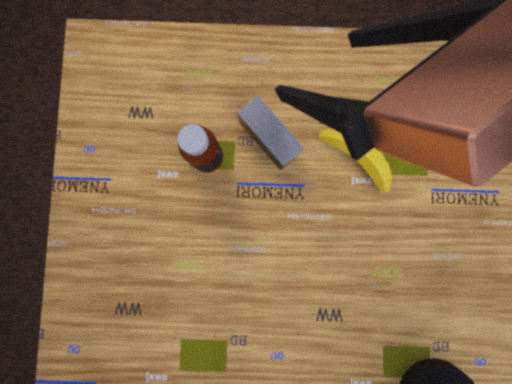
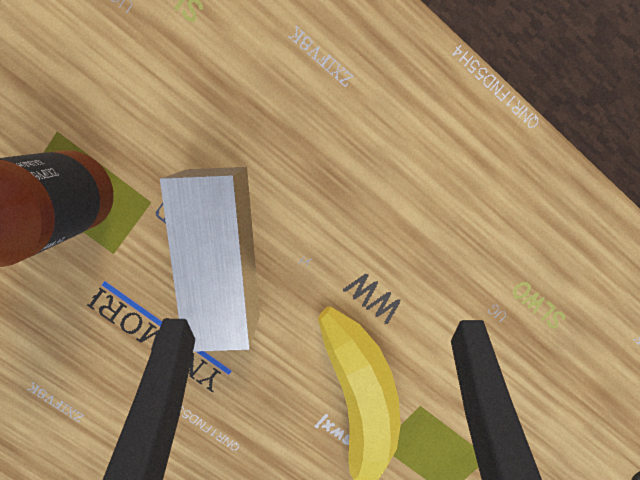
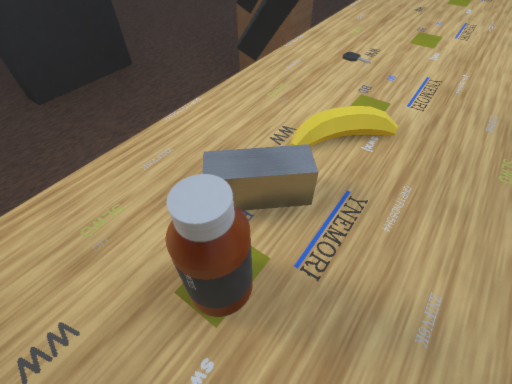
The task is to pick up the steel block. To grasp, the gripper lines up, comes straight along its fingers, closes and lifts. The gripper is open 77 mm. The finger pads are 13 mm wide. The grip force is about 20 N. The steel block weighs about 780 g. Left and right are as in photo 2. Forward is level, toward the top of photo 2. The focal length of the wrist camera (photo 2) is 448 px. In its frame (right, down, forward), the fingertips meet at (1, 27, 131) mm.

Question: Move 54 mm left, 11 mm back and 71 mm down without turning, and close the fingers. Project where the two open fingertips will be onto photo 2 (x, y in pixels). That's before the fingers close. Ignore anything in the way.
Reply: (119, 280) and (289, 281)

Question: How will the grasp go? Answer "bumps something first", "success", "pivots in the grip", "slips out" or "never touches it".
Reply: slips out

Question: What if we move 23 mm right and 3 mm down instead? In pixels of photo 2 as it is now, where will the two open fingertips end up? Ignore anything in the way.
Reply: (271, 325) and (530, 327)

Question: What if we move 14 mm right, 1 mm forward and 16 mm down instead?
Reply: (248, 304) and (485, 305)
